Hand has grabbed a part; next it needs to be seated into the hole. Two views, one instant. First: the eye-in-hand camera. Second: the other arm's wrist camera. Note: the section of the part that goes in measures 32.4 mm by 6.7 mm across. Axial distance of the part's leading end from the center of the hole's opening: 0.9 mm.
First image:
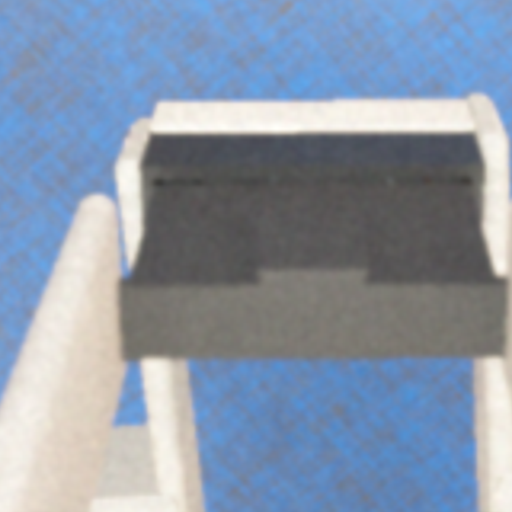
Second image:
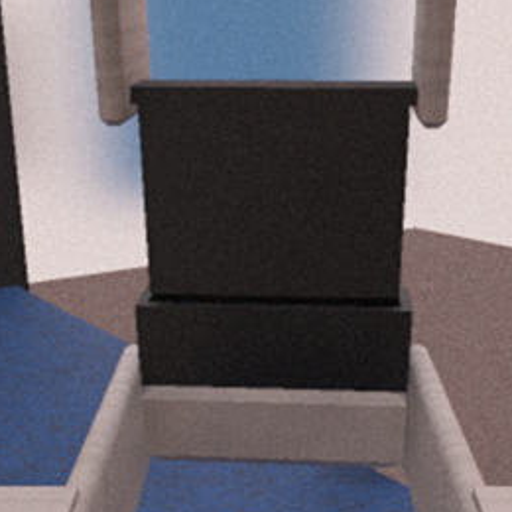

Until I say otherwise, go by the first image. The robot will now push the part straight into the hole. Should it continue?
Yes. It's lined up and straight, so slide it straight in.
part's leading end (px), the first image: [312, 213]
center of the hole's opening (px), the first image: [312, 210]
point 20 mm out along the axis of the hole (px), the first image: [313, 290]
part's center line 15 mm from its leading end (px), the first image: [313, 272]
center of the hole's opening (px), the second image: [275, 295]
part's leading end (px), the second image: [275, 289]
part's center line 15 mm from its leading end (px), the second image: [274, 175]
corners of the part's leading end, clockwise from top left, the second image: [159, 279], [396, 283], [399, 300], [149, 295]
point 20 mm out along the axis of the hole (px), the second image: [274, 141]
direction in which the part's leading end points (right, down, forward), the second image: [0.00, 0.90, 0.43]
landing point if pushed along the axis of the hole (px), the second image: [275, 295]
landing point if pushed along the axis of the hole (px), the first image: [312, 210]
